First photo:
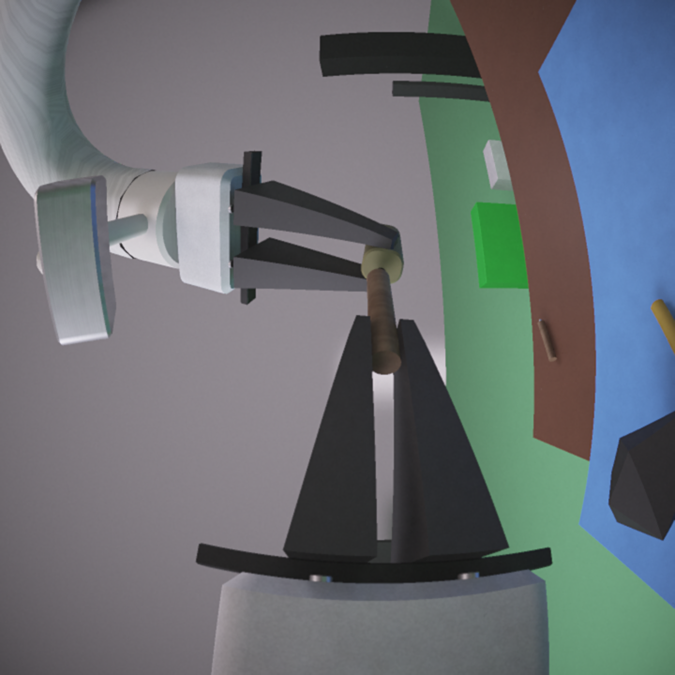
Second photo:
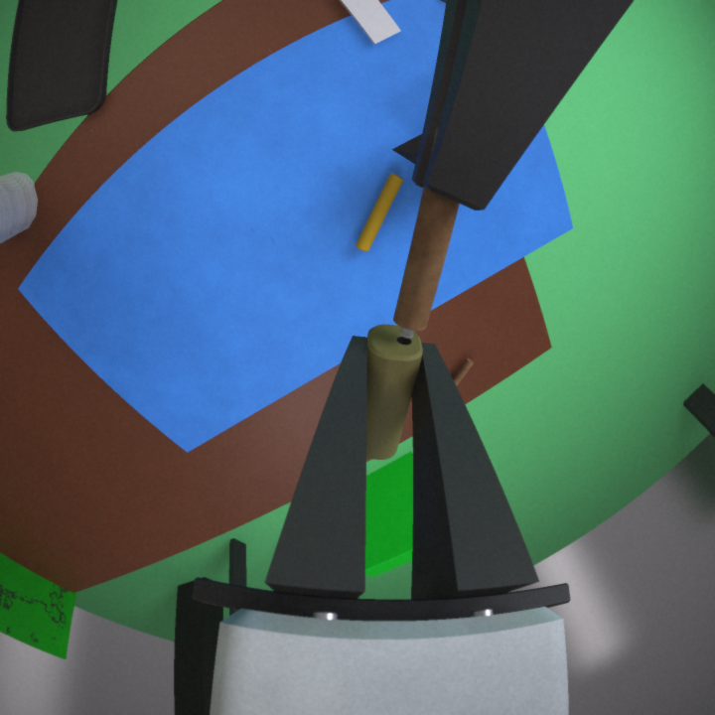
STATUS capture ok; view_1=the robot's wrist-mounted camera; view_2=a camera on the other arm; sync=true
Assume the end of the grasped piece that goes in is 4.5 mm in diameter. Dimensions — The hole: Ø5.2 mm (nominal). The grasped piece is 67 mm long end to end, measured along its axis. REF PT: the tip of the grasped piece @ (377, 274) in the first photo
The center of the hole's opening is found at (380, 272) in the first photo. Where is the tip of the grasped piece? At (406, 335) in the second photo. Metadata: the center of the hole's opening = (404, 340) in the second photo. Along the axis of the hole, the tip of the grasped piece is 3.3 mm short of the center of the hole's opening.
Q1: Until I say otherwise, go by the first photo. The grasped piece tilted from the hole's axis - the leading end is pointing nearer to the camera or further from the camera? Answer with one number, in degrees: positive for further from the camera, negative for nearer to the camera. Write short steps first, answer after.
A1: If it were straight, the grasped piece would be seen about 22° from end-on
It's seen about 27° from end-on
Its tail end leans 27 - 22 = 5° further from the camera, so its leading end points nearer to the camera
Final answer: -5
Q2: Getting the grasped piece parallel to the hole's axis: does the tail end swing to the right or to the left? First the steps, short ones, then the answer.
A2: Leading end at (377, 274)
50 mm back along its center line: (382, 333)
If it were straight, that would be at (374, 324)
The difference has a component of 9.2 px to the right
At about 2.6 px/mm, that's 9.2 / 2.6 = 3.5 mm
Its tail end leans asin(3.5 / 50) = 4° that way, so its leading end points to the left
Final answer: left
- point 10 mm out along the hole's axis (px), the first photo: (380, 280)
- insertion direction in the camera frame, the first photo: [0.13, -0.54, 0.83]
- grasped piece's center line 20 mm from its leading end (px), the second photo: (420, 280)
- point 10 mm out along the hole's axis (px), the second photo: (409, 315)
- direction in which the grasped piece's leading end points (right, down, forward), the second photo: [-0.17, 0.84, 0.52]
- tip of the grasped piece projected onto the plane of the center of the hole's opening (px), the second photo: (404, 343)
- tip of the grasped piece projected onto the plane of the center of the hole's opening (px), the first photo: (377, 272)
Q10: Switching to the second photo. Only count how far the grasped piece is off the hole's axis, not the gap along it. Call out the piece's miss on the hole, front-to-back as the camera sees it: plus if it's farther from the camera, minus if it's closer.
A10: -1.4 mm
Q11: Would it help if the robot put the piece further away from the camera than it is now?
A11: Yes
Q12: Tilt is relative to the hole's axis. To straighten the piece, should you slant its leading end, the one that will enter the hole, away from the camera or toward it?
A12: away
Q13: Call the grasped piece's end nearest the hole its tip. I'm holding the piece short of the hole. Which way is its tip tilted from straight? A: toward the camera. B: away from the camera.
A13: A
